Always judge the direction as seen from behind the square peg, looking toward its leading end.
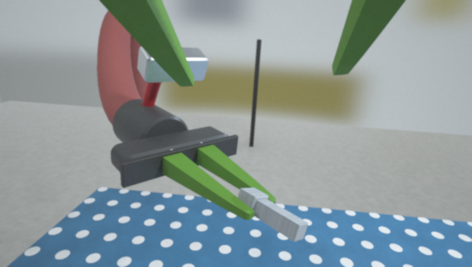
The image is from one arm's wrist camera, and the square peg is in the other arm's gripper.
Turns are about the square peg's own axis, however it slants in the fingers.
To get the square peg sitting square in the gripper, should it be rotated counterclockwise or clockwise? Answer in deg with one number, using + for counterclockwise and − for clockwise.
-17

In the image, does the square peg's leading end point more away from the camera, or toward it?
toward
